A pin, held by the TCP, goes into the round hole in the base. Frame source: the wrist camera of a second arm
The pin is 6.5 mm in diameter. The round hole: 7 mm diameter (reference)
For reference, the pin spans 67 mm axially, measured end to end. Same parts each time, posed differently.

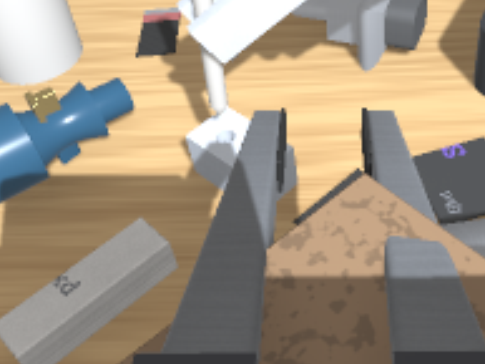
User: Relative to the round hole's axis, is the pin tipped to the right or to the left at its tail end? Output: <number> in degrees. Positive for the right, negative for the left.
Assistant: +3

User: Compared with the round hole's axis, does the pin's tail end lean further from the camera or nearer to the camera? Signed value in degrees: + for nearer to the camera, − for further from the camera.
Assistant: -10
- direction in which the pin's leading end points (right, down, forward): [0.04, 0.83, 0.56]

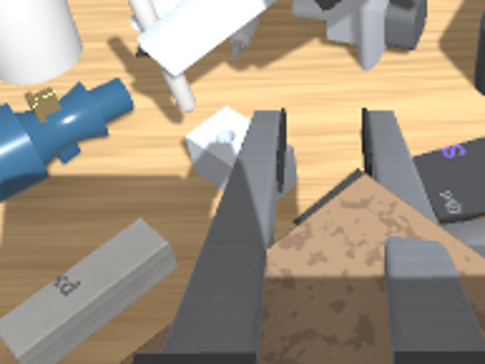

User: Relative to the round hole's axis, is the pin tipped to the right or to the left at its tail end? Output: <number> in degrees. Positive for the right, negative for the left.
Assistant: -7

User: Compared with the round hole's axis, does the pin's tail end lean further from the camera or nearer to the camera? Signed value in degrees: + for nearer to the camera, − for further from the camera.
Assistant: +1
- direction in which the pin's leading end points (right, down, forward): [0.17, 0.66, 0.73]

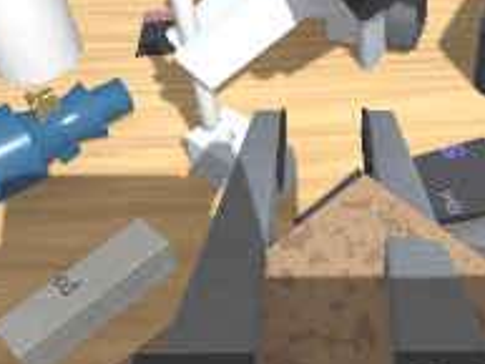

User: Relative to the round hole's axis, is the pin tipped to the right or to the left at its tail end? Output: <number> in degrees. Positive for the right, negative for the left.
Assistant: 0

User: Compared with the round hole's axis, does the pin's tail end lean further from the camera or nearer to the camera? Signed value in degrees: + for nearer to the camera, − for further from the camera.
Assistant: 0
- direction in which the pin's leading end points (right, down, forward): [0.06, 0.71, 0.71]

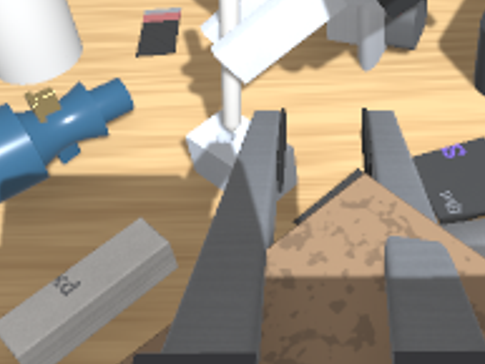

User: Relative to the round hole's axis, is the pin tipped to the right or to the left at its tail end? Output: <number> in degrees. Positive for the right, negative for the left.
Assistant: +9

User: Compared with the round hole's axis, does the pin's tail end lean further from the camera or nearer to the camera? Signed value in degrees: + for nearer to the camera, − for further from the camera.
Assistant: -7
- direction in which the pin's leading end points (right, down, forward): [-0.06, 0.81, 0.58]

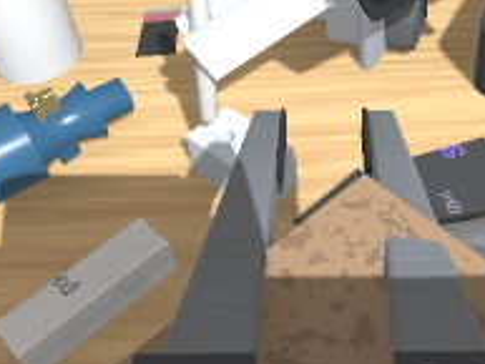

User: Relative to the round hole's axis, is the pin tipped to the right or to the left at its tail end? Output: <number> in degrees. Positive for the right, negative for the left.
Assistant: +6

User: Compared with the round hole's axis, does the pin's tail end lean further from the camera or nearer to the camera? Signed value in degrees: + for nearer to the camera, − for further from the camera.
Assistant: -2
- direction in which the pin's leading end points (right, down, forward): [-0.04, 0.75, 0.66]

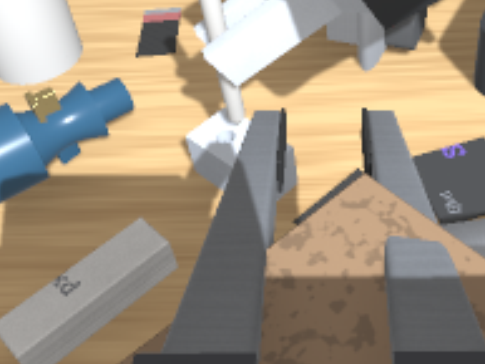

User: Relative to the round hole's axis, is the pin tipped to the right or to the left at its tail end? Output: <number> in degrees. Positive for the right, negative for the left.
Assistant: -1

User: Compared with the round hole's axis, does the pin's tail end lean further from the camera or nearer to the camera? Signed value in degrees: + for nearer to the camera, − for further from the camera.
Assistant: -1
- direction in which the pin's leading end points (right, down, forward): [0.07, 0.71, 0.70]

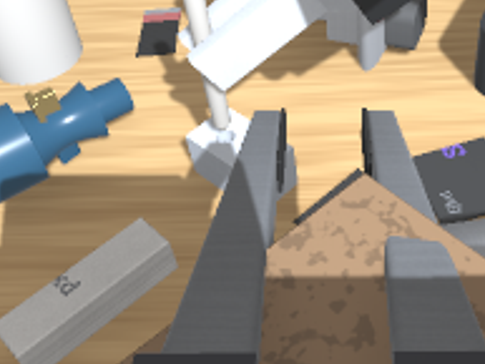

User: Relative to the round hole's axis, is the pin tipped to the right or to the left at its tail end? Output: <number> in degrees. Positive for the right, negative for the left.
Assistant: 0

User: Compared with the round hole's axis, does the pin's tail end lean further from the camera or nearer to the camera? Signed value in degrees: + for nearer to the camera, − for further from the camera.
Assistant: 0
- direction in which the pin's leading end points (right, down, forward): [0.06, 0.71, 0.71]

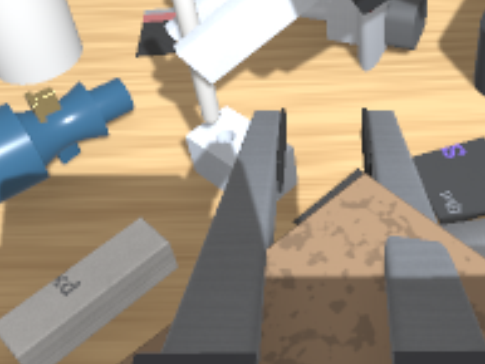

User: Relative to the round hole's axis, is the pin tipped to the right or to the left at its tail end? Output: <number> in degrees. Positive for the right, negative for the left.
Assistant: 0

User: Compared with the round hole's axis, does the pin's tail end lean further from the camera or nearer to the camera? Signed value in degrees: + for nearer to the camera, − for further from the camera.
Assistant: 0
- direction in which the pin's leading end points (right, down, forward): [0.06, 0.71, 0.71]
